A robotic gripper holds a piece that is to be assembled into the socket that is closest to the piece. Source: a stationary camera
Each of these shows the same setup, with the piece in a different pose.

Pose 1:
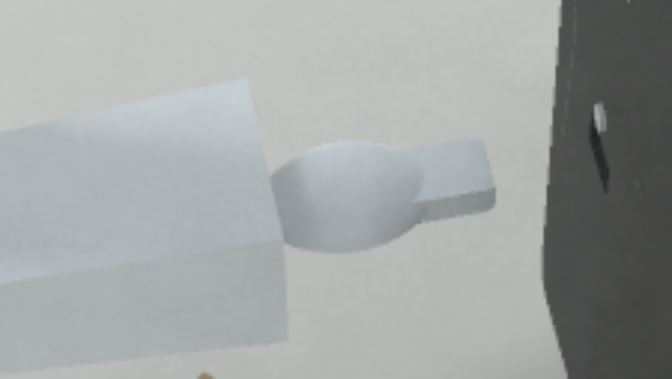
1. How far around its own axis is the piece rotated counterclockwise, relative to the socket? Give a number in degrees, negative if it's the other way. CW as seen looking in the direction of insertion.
0

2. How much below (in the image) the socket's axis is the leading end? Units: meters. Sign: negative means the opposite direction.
0.0000
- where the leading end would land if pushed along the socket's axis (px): (599, 154)
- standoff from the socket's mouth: 0.0082 m

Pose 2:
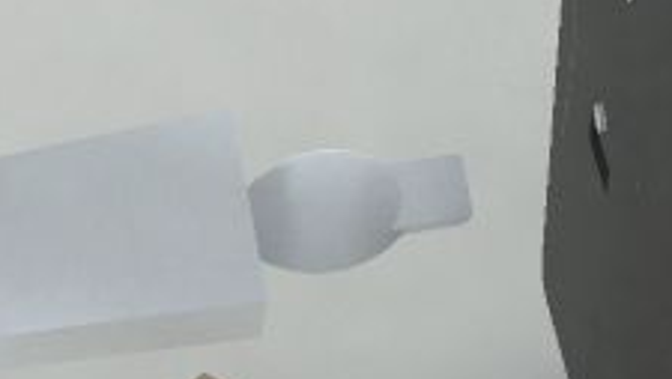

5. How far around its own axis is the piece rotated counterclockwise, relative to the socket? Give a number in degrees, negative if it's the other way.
-22

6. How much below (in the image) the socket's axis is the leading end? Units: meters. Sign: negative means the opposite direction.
0.0008
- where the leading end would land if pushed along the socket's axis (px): (595, 166)
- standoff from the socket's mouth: 0.0097 m

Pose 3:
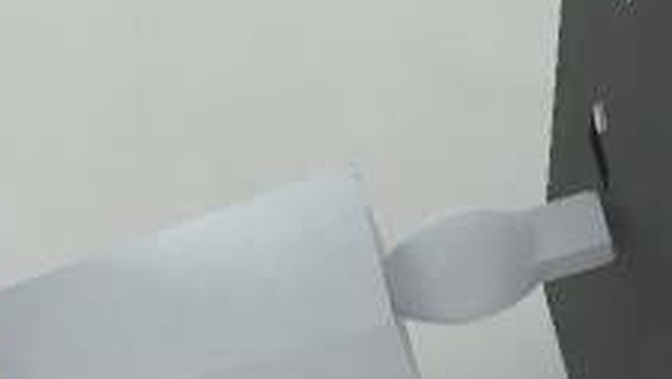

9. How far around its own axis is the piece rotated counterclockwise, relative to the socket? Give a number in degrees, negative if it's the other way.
0

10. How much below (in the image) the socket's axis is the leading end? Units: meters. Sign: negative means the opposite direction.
0.0051
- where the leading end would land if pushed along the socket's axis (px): (611, 223)
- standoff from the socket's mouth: 0.0004 m

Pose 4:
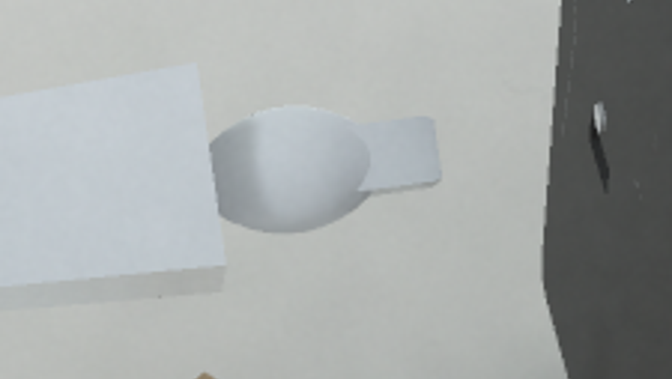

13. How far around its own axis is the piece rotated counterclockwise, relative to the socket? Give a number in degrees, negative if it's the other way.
-26

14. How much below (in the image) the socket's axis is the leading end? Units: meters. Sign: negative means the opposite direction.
-0.0022
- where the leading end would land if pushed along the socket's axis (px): (601, 123)
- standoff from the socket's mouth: 0.0121 m
